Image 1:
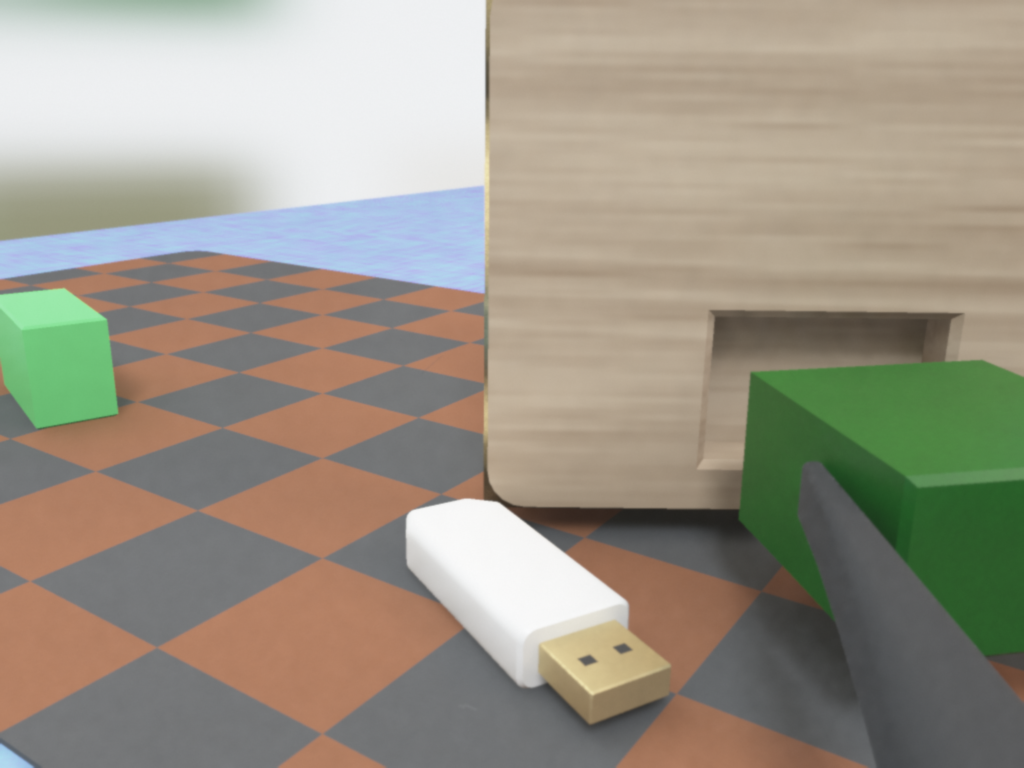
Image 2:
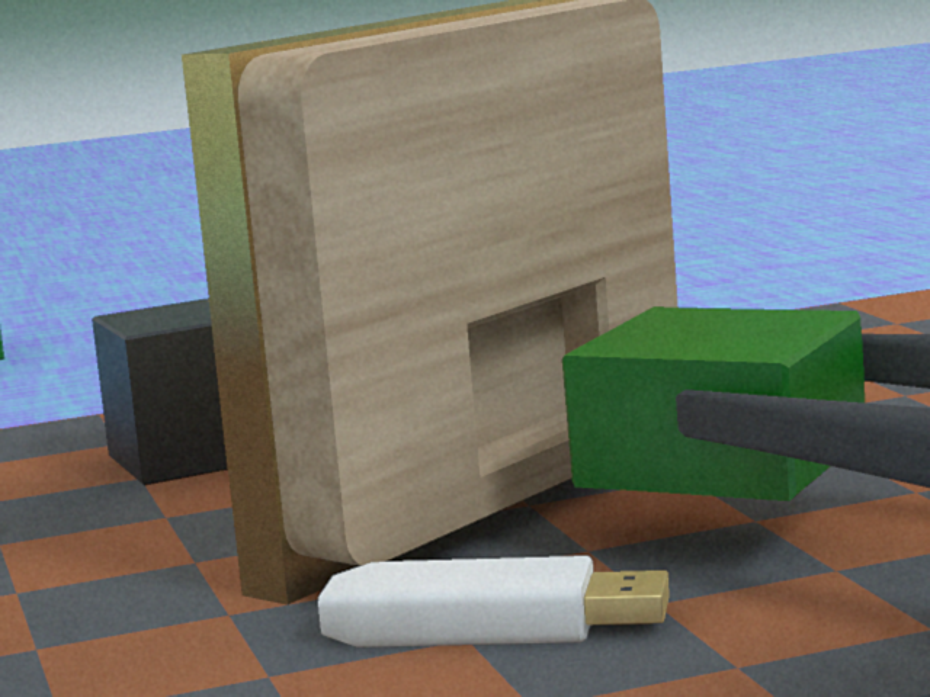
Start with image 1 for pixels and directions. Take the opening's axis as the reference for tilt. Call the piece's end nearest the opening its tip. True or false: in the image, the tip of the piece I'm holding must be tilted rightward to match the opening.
True
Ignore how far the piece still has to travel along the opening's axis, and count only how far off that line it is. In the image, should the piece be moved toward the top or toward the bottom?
Top
